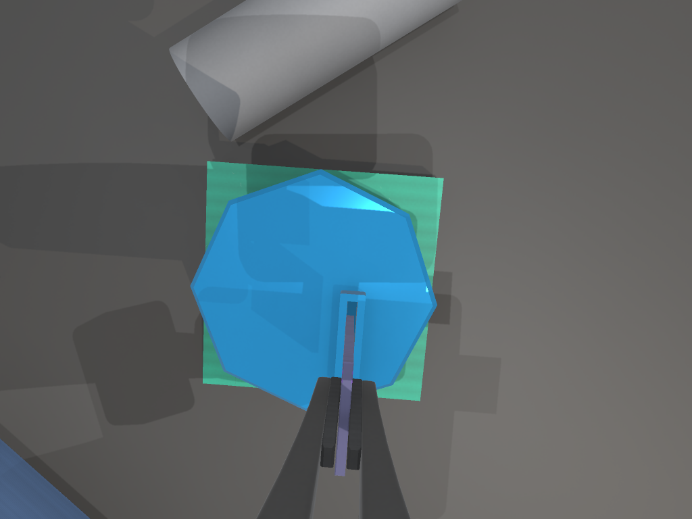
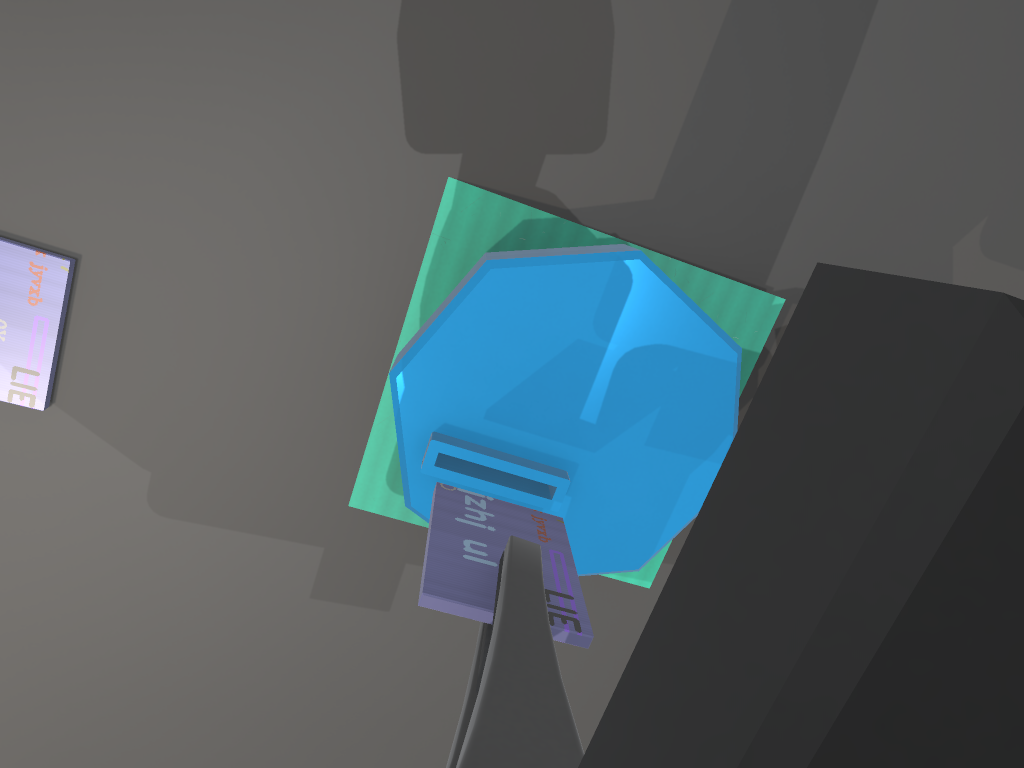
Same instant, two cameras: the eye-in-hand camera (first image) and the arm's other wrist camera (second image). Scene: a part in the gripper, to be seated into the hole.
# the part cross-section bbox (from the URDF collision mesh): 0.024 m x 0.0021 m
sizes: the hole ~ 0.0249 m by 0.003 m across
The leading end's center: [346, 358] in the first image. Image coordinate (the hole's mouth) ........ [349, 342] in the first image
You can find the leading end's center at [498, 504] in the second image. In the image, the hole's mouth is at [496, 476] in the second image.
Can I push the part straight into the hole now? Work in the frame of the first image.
Yes. It's lined up and straight, so push it straight in.
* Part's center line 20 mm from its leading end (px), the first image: [345, 392]
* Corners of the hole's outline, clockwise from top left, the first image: [347, 301], [357, 302], [351, 381], [341, 380]
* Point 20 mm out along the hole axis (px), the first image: [347, 369]
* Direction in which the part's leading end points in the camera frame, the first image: [0.02, -0.15, 0.99]
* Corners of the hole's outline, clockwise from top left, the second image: [438, 452], [557, 487], [551, 500], [434, 465]
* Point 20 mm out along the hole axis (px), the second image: [500, 528]
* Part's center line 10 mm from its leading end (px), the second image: [501, 533]
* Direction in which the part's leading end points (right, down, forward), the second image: [-0.06, -0.30, 0.95]
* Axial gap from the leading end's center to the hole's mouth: 12 mm
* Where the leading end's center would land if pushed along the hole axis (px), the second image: [496, 474]
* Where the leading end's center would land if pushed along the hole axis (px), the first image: [348, 342]
